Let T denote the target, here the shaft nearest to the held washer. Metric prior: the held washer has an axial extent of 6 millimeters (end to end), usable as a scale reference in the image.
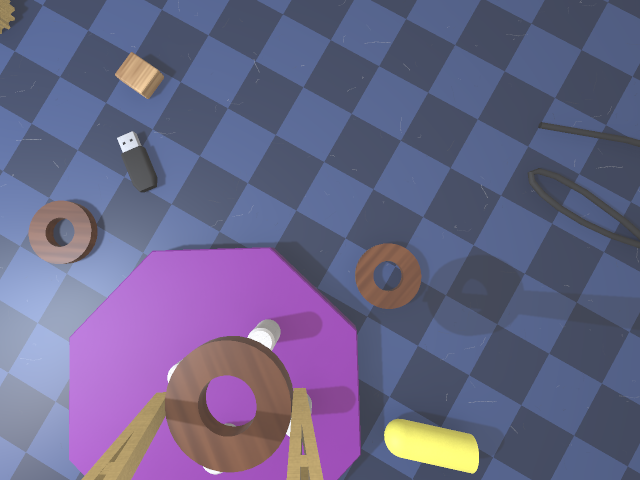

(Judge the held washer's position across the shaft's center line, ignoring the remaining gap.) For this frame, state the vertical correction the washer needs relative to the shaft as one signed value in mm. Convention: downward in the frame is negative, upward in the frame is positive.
+1.7 mm
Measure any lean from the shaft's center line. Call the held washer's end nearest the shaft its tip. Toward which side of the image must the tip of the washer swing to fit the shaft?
Left
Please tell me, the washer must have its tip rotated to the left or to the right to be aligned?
To the left.
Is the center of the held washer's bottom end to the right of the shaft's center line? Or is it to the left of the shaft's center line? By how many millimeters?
right, 3.5 mm
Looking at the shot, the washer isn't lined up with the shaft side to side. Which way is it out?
Right
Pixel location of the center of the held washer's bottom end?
(233, 397)
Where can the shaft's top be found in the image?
(260, 342)
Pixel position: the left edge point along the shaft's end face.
(248, 342)
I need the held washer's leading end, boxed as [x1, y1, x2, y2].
[174, 335, 293, 460]
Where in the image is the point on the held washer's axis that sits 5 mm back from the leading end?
(228, 404)
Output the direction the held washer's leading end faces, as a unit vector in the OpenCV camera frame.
[0.08, 0.04, 1.00]
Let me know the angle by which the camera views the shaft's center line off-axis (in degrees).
19°
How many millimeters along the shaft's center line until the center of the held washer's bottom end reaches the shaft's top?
61.9 mm
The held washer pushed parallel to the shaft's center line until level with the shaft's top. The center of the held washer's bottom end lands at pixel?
(266, 345)
